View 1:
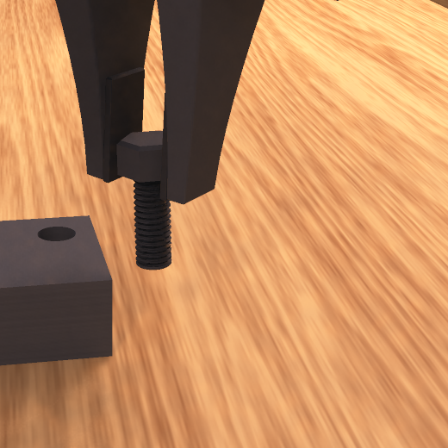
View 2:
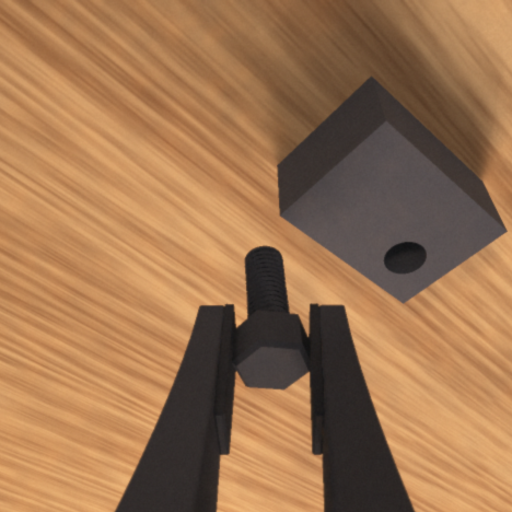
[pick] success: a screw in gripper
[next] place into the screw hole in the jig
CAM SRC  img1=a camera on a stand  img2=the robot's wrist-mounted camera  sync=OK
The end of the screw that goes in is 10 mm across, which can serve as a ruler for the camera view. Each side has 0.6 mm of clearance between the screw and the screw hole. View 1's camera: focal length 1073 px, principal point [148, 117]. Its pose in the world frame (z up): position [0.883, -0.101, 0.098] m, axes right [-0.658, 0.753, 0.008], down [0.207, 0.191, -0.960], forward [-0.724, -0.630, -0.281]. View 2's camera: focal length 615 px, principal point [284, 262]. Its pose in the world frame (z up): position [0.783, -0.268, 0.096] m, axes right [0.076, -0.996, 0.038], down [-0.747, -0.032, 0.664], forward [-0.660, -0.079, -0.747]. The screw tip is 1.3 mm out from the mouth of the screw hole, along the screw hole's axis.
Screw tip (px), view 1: [153, 263]
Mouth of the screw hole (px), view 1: [56, 233]
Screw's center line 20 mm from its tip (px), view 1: [151, 193]
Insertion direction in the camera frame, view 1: [-0.01, 0.96, 0.28]
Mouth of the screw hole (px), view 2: [405, 258]
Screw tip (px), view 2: [263, 259]
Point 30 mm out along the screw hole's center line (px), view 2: [429, 346]
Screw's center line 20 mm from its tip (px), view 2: [268, 316]
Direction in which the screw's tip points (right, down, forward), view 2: [-0.08, -0.66, 0.74]
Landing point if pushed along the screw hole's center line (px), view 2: [263, 256]
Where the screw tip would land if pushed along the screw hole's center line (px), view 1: [153, 268]
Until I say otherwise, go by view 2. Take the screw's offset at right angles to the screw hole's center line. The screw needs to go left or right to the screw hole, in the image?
Right
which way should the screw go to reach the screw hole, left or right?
right
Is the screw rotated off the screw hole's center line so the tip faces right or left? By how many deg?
2° left
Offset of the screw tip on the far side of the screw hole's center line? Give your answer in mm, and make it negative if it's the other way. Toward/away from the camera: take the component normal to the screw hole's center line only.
-8
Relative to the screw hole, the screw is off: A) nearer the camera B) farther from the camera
A
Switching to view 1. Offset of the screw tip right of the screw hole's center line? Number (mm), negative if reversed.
27
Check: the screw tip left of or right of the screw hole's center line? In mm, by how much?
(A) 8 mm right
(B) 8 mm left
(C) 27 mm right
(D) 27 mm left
C
